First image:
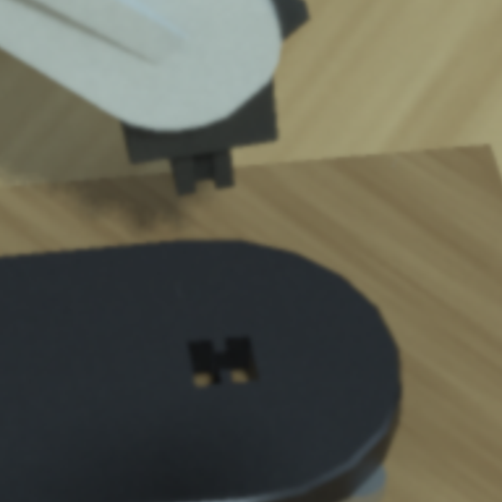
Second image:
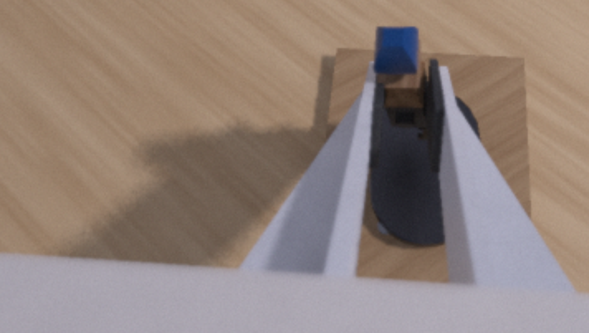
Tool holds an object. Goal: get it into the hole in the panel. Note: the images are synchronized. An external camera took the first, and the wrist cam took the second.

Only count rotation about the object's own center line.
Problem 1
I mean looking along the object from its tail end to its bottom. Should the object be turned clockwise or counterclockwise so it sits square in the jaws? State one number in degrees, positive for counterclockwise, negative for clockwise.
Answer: 0
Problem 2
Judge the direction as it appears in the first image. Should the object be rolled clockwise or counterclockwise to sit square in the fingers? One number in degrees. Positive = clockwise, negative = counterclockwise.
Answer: 0
